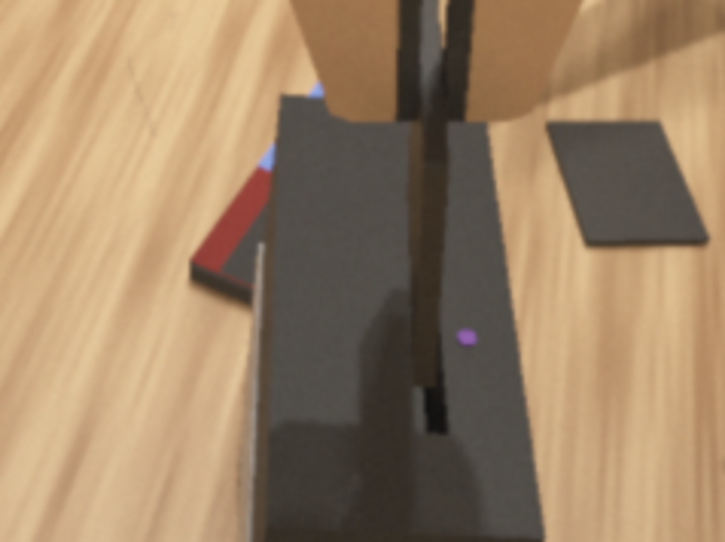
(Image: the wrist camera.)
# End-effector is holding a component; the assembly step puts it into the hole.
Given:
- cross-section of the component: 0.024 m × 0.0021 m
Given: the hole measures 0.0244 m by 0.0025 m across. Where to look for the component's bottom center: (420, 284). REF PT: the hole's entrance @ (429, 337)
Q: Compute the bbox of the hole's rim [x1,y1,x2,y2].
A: [412, 251, 449, 435]

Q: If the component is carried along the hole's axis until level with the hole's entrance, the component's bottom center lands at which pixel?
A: (402, 358)

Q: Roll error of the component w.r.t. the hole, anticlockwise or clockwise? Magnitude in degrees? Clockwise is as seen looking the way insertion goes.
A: Clockwise, 1°

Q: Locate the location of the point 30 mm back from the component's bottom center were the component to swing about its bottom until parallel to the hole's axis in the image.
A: (471, 63)

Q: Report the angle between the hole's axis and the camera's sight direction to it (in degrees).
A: 38°

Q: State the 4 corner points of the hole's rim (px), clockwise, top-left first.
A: (412, 251), (433, 252), (449, 435), (425, 434)

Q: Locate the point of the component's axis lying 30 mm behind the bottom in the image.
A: (430, 75)

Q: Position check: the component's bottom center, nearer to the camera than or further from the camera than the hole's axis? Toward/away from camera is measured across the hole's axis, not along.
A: Nearer

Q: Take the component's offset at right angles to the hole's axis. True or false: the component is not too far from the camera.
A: True

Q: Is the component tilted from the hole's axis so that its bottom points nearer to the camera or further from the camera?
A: Further

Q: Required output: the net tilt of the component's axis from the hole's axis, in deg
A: 8°
